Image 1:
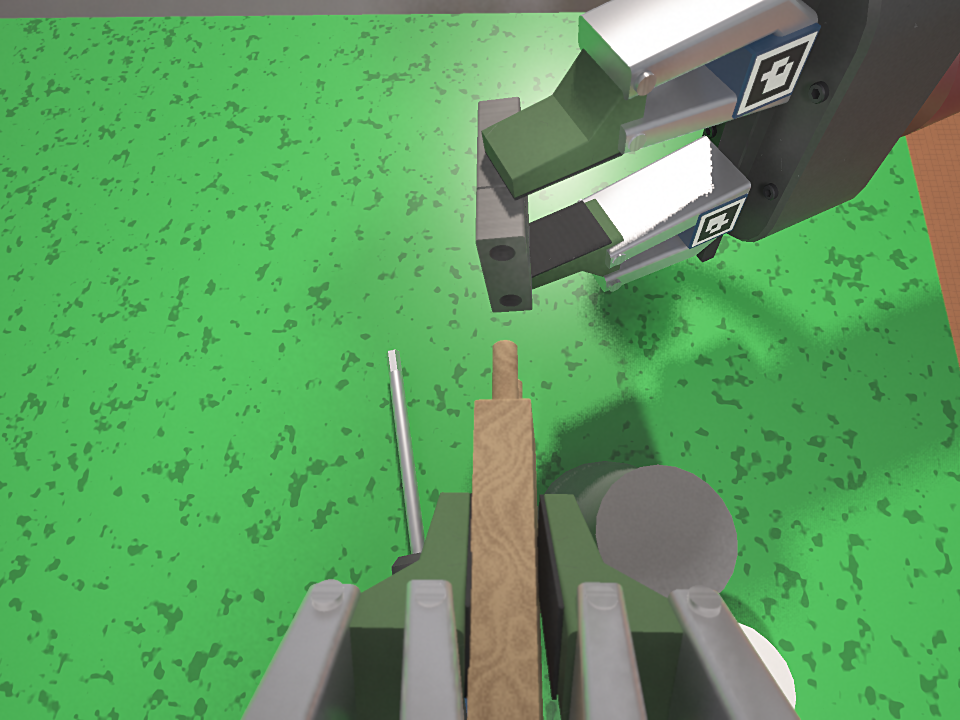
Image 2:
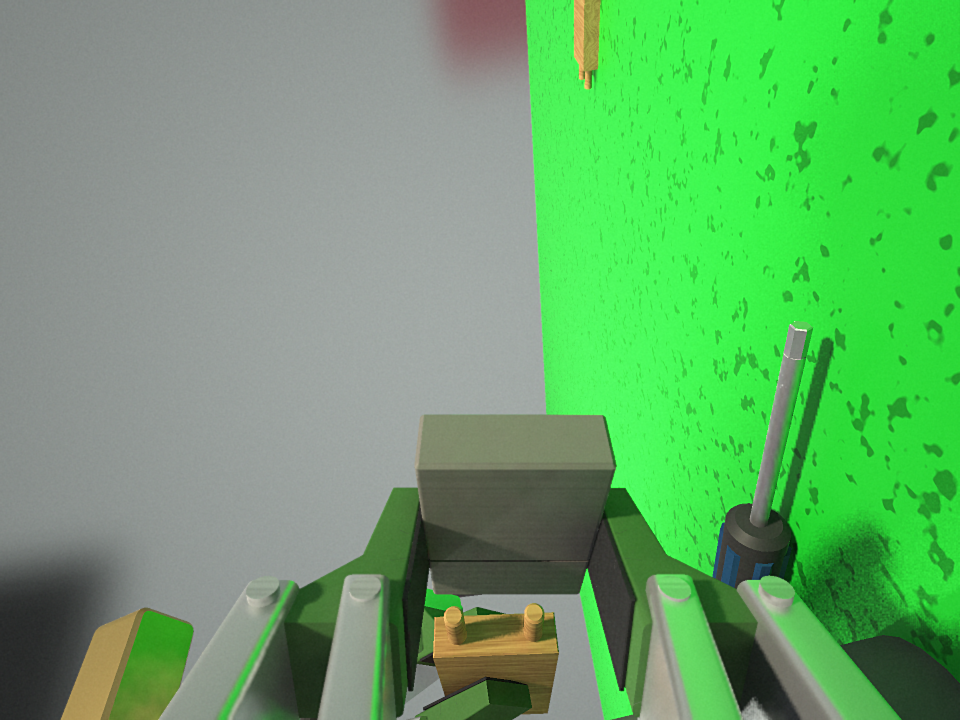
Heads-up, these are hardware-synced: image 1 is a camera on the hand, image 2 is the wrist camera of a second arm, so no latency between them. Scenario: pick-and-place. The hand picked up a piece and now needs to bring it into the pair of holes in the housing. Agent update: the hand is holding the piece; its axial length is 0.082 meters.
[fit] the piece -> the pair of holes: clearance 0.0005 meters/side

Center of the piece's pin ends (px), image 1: [508, 364]
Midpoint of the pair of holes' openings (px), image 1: [506, 278]
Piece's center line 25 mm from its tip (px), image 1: [509, 471]
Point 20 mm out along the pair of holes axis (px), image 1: [507, 346]
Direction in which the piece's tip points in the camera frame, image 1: [0.01, -0.91, 0.42]
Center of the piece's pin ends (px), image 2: [494, 614]
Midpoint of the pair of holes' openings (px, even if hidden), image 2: [505, 568]
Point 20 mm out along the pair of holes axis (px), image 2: [503, 603]
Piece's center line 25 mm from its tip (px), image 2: [495, 646]
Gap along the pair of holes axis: 25.9 mm
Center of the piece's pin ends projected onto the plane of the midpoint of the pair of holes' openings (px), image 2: [495, 570]
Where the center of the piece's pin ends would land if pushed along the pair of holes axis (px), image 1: [507, 273]

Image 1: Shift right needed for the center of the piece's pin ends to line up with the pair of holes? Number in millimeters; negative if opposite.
-0.1

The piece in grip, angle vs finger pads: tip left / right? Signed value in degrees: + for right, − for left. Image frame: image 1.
0

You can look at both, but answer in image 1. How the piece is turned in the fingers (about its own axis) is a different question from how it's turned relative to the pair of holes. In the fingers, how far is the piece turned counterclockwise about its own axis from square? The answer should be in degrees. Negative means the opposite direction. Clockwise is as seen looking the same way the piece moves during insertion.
+7

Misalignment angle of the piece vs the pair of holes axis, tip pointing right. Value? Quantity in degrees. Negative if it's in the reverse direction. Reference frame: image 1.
0

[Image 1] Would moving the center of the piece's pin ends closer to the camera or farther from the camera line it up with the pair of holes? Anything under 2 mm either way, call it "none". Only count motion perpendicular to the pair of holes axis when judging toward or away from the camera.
Farther

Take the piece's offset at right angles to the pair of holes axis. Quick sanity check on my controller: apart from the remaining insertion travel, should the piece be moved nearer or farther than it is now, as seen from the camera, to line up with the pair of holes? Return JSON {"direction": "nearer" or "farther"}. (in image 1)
{"direction": "farther"}

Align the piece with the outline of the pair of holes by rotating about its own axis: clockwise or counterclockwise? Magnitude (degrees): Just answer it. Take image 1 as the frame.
1° counterclockwise

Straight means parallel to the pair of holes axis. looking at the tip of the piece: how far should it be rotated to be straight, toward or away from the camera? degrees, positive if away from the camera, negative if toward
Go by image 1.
+2°

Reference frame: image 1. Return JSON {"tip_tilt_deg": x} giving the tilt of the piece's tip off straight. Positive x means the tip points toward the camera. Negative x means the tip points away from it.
{"tip_tilt_deg": 2}
